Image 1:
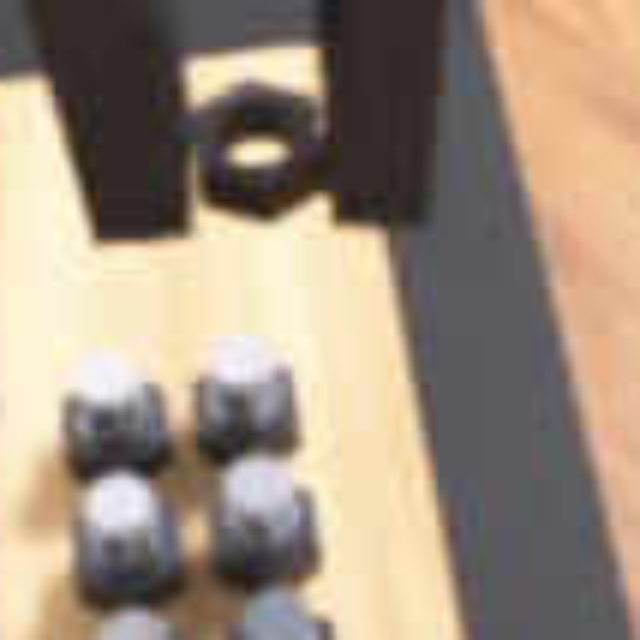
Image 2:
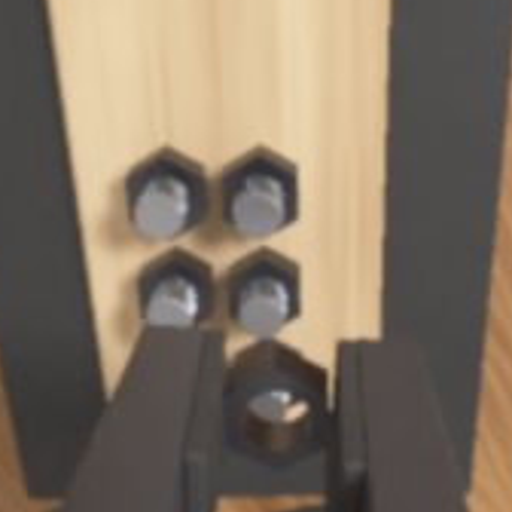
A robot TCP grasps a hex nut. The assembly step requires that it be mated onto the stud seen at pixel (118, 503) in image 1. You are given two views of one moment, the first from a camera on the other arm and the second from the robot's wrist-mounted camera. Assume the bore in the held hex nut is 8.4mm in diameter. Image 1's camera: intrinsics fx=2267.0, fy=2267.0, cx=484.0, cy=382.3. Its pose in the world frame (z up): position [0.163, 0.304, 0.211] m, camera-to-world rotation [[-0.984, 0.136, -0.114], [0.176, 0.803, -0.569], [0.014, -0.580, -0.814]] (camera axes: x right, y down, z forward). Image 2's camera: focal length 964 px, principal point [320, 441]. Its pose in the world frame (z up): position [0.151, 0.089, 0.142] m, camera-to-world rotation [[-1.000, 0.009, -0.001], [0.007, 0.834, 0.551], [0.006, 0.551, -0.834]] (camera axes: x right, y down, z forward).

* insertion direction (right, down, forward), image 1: [-0.01, 0.58, 0.81]
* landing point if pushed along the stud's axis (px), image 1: [283, 407]

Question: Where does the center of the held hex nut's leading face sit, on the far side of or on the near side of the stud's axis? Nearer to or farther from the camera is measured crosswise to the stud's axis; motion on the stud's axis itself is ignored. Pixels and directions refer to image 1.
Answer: far side

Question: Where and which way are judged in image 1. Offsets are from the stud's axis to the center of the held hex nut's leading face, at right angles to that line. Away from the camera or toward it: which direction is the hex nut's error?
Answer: Away from the camera.
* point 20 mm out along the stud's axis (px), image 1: [95, 401]
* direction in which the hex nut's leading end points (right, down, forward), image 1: [-0.01, 0.58, 0.81]
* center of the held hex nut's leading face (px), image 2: [278, 393]
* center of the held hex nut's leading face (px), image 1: [260, 174]

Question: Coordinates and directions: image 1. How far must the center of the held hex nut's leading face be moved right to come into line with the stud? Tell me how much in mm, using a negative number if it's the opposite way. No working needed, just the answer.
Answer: -20
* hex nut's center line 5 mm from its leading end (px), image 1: [256, 141]
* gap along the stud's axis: 41 mm
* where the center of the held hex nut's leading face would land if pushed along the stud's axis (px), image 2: [285, 263]
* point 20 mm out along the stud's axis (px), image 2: [152, 379]
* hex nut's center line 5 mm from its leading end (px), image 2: [276, 414]
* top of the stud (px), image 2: [168, 320]

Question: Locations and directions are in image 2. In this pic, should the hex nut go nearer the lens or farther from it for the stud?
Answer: Farther

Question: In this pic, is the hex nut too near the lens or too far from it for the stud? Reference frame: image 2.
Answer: Too near

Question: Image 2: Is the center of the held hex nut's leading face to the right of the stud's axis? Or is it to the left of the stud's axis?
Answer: right
